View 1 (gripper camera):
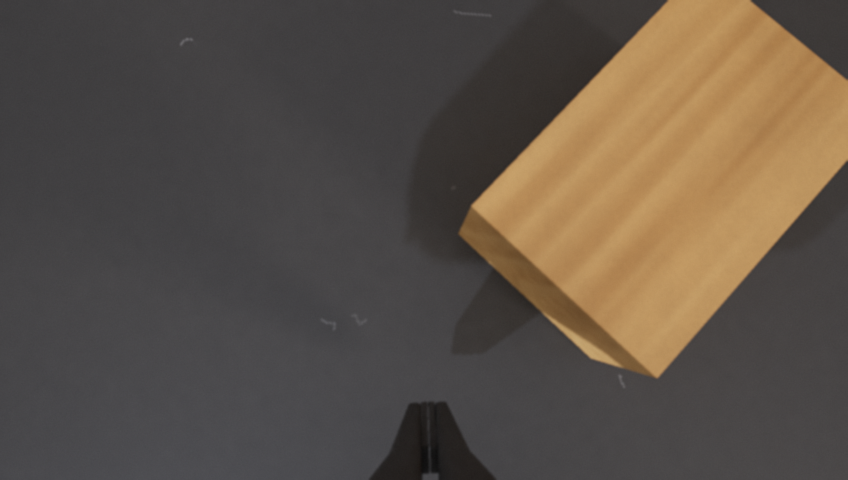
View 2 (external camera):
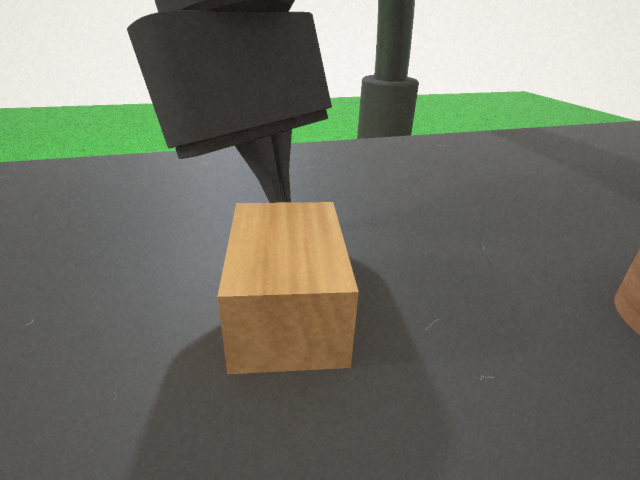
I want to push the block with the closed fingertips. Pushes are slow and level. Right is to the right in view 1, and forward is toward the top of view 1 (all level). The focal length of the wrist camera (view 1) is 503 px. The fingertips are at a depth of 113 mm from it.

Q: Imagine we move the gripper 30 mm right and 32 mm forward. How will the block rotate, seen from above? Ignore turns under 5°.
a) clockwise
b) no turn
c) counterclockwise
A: b

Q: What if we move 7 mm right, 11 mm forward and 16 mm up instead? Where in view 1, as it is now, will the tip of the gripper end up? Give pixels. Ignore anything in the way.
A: [464, 369]

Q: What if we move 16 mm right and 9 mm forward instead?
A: [497, 370]

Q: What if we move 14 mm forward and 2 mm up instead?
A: [428, 351]

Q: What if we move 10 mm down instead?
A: [427, 404]

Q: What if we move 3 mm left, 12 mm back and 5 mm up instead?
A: [412, 475]
